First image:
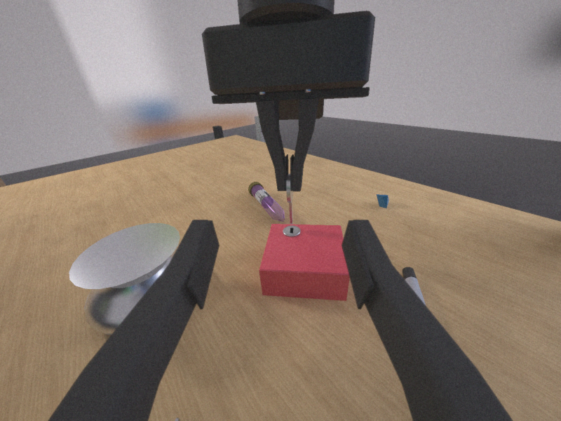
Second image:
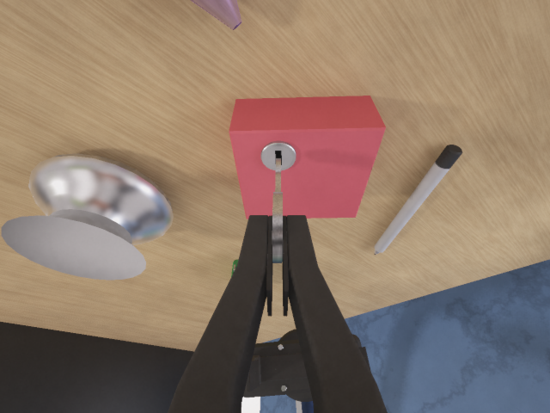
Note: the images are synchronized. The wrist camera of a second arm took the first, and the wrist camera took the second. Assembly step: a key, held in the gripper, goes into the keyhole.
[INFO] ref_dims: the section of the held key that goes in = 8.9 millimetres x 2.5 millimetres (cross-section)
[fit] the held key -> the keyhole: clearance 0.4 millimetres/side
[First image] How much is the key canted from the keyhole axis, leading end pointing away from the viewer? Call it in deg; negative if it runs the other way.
0
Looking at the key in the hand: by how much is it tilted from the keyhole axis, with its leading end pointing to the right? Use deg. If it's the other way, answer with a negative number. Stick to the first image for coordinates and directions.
1
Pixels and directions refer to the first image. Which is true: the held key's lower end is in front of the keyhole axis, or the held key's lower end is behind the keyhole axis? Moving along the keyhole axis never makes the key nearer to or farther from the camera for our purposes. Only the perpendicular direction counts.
behind
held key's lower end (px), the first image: [291, 223]
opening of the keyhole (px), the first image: [291, 230]
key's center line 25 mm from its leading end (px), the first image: [290, 202]
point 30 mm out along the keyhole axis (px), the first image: [290, 205]
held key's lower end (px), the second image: [278, 160]
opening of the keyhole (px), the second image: [278, 157]
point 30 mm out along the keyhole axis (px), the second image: [278, 200]
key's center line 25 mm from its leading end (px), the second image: [278, 197]
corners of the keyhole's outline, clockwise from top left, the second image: [275, 150], [281, 150], [281, 165], [275, 165]
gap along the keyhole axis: 6.4 mm
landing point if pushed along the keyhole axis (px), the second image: [278, 152]
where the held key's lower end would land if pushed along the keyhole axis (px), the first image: [292, 228]
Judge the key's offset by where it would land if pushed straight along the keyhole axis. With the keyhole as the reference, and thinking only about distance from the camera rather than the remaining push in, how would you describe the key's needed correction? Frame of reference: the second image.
Further from the camera
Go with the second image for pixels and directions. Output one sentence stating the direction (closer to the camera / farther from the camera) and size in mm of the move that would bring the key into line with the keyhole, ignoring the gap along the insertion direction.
Move it 3.7 mm farther from the camera.
